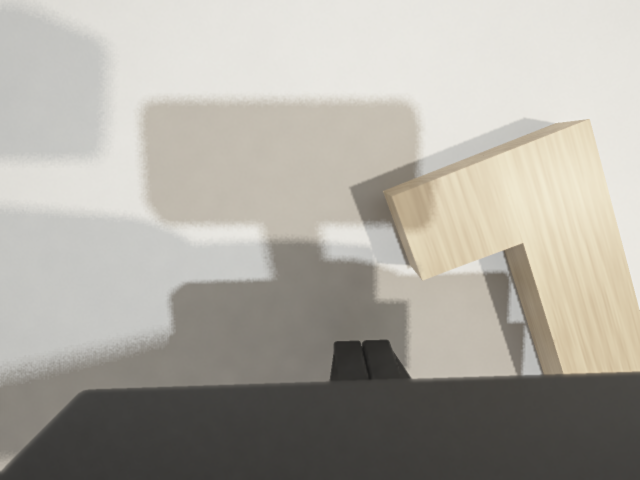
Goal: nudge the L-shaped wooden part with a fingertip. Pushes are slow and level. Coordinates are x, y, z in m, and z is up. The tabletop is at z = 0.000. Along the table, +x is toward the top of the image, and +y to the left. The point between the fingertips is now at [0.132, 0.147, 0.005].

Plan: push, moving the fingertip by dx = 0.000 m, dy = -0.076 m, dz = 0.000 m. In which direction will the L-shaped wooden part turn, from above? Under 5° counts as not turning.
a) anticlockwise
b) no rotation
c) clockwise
a

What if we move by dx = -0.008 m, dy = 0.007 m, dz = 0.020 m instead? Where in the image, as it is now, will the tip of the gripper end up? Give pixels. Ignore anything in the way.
[338, 419]

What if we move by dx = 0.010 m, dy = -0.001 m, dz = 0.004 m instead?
[367, 324]
